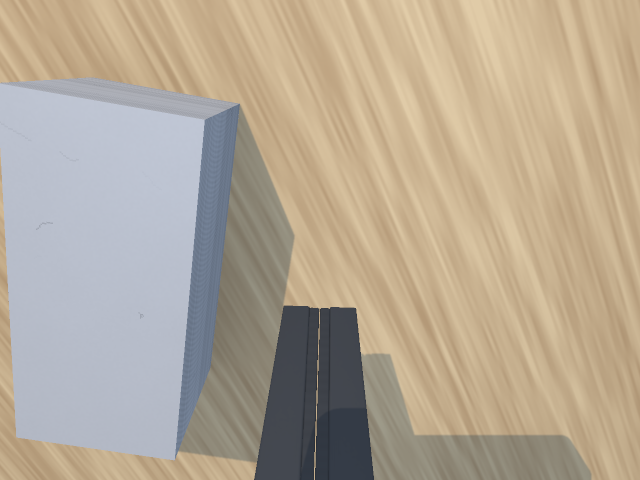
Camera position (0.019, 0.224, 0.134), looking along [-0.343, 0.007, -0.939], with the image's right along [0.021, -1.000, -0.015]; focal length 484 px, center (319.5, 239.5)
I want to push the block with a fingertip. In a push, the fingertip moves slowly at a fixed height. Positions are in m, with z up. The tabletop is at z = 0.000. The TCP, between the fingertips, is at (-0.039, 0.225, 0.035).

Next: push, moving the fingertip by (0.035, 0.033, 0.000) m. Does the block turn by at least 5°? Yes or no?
Yes

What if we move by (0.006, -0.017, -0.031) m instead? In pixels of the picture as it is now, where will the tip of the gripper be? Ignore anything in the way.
(379, 256)

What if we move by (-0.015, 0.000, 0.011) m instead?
(317, 411)

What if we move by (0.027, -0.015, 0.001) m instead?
(392, 219)

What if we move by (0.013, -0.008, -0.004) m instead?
(356, 270)

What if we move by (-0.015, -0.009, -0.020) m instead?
(352, 340)
